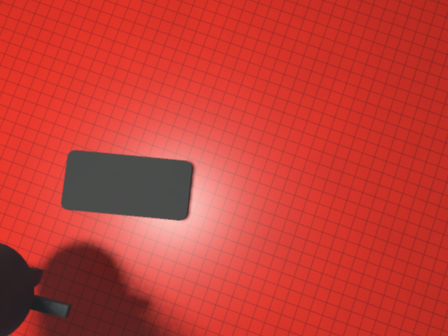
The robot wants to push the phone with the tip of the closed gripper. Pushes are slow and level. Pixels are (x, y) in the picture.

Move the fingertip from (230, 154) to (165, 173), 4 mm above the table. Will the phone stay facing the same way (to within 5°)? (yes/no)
yes
